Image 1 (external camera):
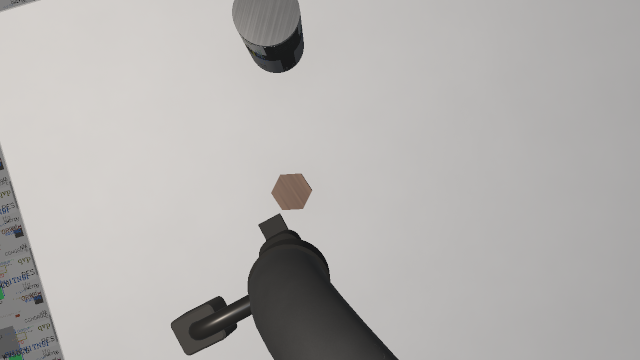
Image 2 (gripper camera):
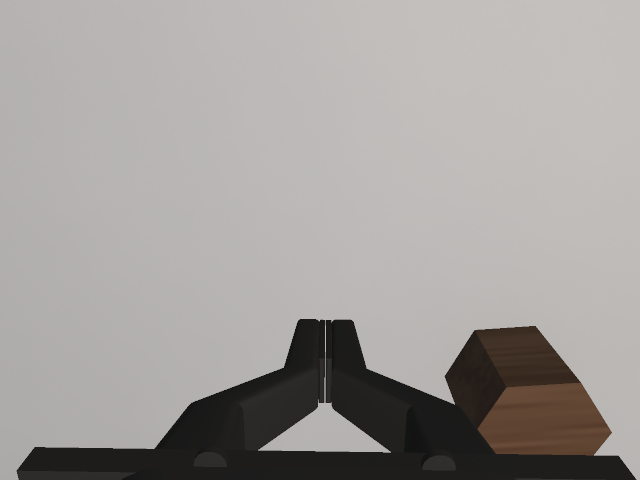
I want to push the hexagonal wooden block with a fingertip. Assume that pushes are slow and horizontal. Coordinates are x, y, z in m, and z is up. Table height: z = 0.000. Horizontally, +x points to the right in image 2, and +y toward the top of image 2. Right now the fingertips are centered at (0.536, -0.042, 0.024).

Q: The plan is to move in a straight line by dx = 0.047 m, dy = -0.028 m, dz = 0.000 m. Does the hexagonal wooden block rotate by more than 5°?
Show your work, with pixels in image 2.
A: The push goes from (325, 339) to (491, 426).
In image 2, it goes mostly right.
The center of mass is at (519, 401). Projected to the push's height, it's at (531, 422).
The push's line passes below the center of mass.
Pushing right, below the center of mass, turns it counterclockwise.
Answer: Yes

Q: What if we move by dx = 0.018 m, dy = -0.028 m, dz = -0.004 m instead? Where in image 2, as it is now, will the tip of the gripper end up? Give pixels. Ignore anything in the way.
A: (387, 418)

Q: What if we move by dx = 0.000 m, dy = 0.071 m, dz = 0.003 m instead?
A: (326, 57)

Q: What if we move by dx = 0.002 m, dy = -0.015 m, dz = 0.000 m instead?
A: (333, 388)

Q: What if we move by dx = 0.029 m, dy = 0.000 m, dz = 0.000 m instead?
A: (433, 340)

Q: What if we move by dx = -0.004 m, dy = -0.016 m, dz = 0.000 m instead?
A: (312, 391)
